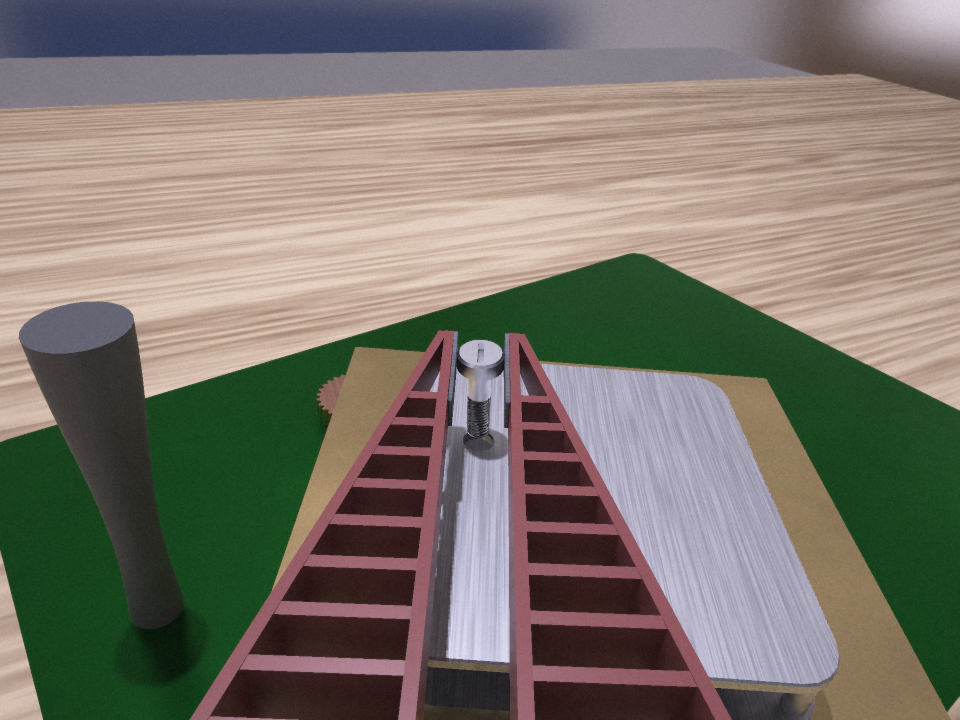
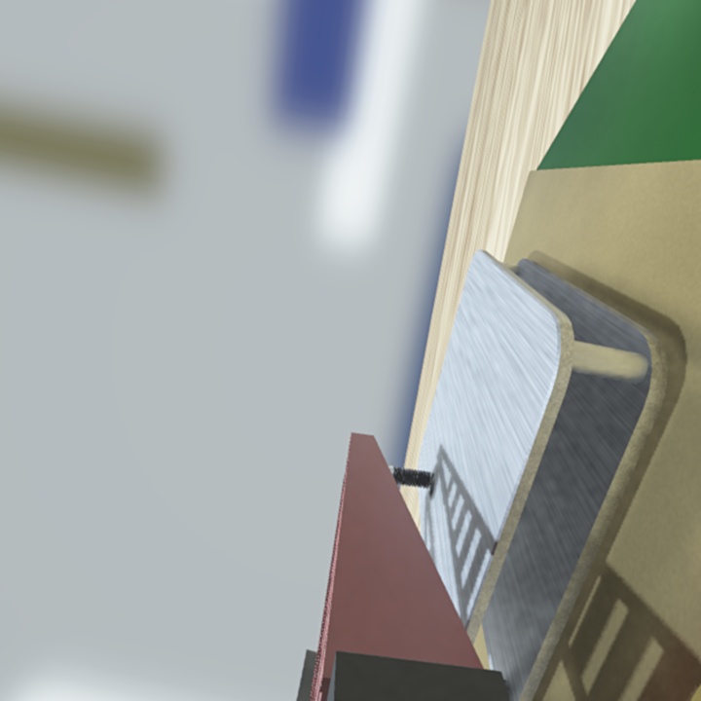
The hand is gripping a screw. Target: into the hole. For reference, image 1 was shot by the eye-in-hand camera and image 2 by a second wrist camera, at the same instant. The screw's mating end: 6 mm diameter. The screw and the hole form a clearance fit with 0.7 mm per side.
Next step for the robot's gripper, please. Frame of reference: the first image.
Swing the screw's tail end 2.1° right and 4.3° farther from the camera, pivoting on its tip. Move the screw 3.4 mm closer to the camera. Then guide it straight in.
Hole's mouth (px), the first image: (478, 440)
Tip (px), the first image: (477, 430)
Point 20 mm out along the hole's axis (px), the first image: (484, 376)
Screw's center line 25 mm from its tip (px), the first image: (480, 353)
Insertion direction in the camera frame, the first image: [-0.07, 0.83, 0.55]
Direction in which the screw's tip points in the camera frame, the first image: [-0.03, 0.79, 0.61]
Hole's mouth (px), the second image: (431, 485)
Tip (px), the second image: (429, 480)
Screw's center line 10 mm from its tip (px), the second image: (399, 476)
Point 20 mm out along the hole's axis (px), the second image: (369, 472)
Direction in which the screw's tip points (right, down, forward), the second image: [0.99, 0.14, 0.03]
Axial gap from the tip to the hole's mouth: 0.4 mm
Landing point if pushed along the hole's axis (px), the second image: (431, 480)
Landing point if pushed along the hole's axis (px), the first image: (477, 431)

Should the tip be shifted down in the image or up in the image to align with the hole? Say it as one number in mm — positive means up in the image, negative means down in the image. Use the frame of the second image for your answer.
-1.5

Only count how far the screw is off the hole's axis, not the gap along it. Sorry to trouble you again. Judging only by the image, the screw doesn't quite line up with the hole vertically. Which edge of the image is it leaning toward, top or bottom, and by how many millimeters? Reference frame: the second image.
Top, 1.5 mm
